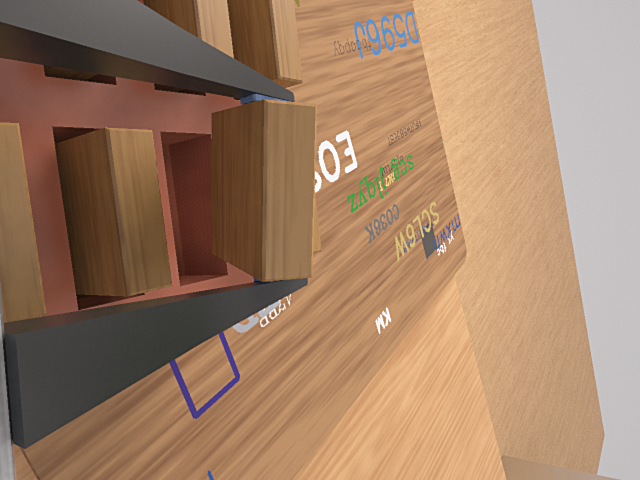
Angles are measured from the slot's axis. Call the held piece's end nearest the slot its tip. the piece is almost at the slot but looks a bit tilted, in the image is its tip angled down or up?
its tip is angled up.
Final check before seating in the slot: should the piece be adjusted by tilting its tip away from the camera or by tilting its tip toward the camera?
It should be adjusted by tilting its tip 25° toward the camera.
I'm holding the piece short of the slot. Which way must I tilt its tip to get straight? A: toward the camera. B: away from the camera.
A
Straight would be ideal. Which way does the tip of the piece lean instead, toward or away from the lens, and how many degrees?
Away from the lens, 25°
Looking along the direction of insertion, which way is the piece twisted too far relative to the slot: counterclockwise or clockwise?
clockwise
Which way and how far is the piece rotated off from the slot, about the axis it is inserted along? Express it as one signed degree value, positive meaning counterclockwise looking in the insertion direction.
-3°
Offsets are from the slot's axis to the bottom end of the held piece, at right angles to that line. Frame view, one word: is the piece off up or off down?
up
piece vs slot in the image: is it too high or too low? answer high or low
high
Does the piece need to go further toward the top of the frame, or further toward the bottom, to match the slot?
Further toward the bottom
